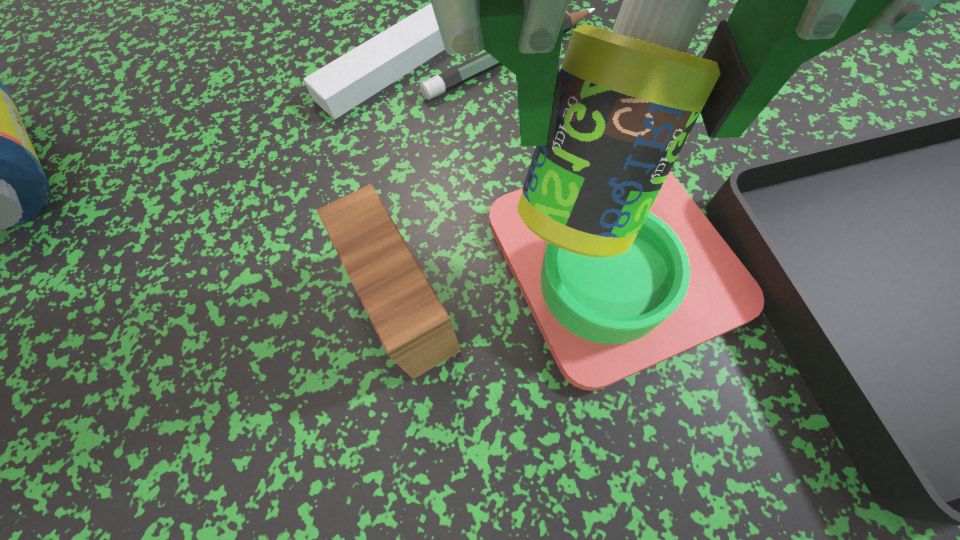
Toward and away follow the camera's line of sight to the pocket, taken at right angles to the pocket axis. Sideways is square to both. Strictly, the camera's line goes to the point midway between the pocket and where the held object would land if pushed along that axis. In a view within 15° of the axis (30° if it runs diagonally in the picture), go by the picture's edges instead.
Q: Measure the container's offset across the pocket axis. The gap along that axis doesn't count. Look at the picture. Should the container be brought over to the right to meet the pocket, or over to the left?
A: right

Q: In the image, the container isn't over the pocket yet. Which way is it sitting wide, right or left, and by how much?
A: Left, 18.2 mm

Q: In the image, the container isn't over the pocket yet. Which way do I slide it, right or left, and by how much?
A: Right, 18.2 mm

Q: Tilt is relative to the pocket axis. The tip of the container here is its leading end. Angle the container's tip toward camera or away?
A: away

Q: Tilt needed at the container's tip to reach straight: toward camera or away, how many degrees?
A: Away, 34°

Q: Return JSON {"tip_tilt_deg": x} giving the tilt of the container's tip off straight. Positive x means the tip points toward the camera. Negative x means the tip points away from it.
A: {"tip_tilt_deg": 34}
